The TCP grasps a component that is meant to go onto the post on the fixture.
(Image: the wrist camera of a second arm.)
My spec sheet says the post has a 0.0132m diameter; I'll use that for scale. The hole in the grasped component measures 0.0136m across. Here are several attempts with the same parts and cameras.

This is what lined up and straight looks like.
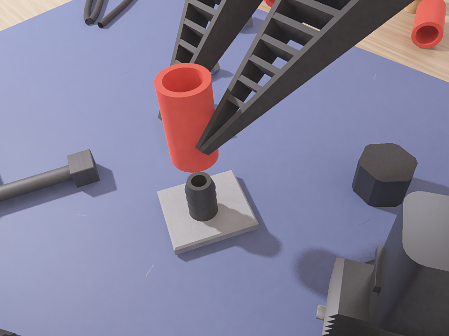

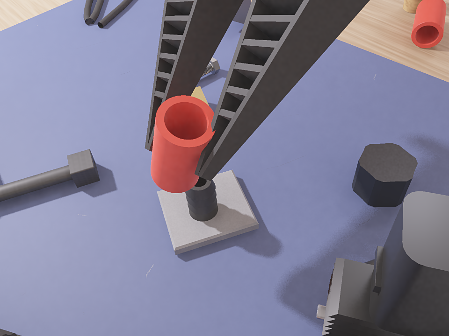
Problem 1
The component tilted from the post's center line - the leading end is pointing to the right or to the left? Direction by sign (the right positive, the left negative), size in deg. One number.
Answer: -11

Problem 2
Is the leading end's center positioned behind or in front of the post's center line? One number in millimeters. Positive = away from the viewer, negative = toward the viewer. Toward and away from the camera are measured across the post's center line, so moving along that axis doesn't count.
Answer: -4.9

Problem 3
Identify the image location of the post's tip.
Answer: (198,180)

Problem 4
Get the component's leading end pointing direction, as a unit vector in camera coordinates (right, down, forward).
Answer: [-0.20, 0.44, 0.87]

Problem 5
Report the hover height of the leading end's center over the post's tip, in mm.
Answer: 13.8 mm

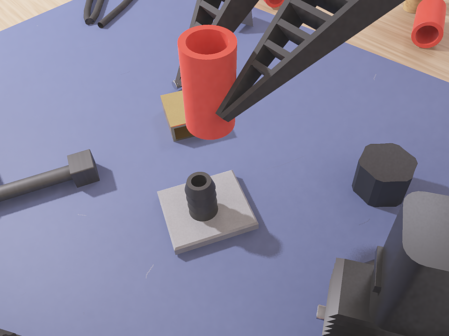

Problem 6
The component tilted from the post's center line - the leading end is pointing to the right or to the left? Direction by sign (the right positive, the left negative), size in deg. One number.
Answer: -3

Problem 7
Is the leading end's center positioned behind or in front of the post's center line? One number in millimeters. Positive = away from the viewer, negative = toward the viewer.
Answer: +5.9

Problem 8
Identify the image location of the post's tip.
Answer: (198,180)

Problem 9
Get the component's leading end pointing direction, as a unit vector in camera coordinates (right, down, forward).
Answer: [0.00, 0.63, 0.78]

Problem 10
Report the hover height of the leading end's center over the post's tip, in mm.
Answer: 25.8 mm

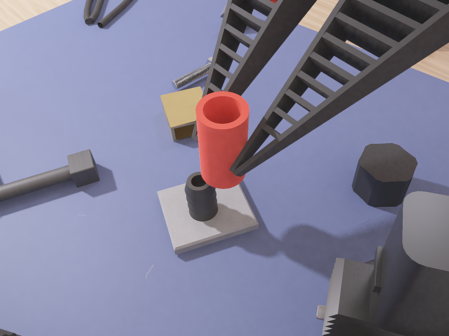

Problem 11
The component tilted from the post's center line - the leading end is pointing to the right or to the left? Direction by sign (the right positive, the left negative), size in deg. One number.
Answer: -2

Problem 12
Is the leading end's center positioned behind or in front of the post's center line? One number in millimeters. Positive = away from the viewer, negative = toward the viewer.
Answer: +1.9

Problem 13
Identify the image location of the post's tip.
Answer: (198,180)

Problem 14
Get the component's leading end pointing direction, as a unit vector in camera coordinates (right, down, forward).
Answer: [0.01, 0.61, 0.79]

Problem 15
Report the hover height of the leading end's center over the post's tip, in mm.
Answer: 2.2 mm

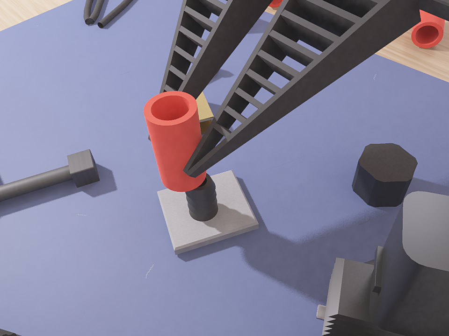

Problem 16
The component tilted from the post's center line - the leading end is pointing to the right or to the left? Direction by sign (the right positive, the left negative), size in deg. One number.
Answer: 0

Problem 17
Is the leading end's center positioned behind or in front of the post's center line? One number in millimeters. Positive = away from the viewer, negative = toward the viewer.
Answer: +1.6

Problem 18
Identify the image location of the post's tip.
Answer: (198,180)

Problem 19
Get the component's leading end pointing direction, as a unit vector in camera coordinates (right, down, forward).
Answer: [0.06, 0.67, 0.74]

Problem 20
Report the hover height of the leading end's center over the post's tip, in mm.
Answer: 3.6 mm

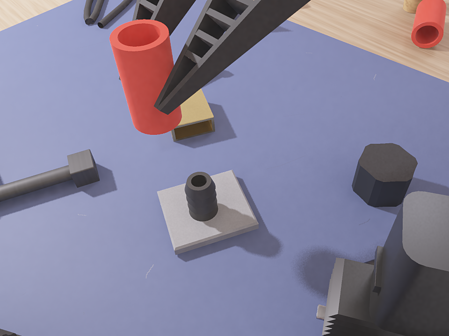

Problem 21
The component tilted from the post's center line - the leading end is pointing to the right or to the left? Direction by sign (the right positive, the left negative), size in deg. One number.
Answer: -1

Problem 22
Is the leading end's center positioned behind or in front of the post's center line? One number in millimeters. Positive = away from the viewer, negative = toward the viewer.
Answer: +11.0

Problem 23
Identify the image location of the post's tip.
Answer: (198,180)

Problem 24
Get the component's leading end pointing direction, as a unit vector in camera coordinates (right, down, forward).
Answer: [0.04, 0.66, 0.75]

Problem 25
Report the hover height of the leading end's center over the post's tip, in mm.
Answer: 27.6 mm

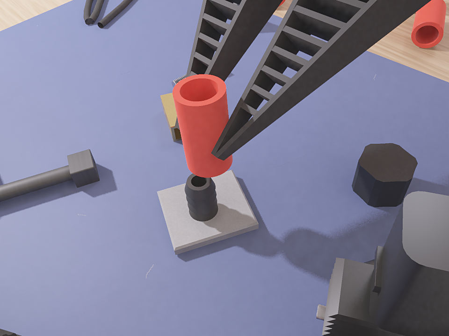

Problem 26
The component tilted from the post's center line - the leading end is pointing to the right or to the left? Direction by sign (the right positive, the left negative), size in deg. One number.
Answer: +1

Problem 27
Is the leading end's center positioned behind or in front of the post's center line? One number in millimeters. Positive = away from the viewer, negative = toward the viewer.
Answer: +3.2

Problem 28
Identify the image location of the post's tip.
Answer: (198,180)

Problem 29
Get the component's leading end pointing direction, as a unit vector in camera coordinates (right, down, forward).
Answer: [0.08, 0.69, 0.72]

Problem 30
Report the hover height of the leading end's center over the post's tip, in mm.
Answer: 7.4 mm
